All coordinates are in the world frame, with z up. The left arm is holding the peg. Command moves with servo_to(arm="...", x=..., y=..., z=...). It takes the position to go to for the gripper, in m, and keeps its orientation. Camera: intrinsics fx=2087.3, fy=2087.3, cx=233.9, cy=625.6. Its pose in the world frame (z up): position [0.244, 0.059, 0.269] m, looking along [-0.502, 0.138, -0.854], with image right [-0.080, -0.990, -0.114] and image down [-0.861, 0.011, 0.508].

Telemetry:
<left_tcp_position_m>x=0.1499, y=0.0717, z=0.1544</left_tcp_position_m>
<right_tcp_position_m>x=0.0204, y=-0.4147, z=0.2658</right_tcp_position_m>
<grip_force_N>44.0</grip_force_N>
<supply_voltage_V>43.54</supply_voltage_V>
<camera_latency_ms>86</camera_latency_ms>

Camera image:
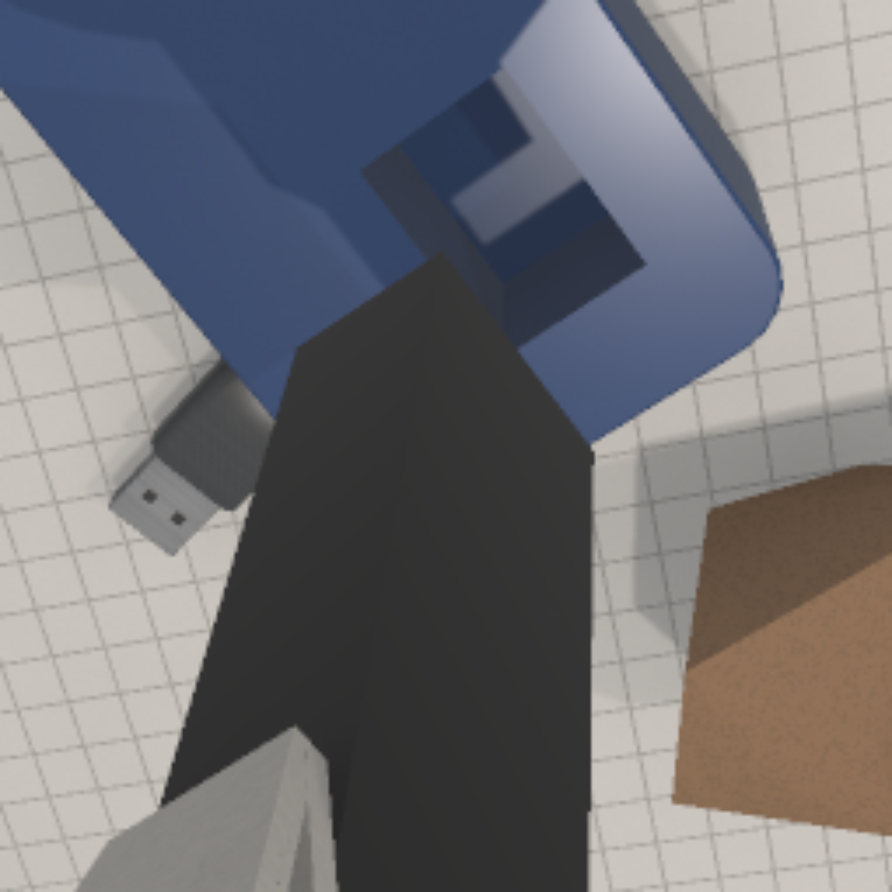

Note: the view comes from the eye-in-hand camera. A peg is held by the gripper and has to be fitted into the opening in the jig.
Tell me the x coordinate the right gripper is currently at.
0.0204 m

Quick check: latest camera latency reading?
86 ms
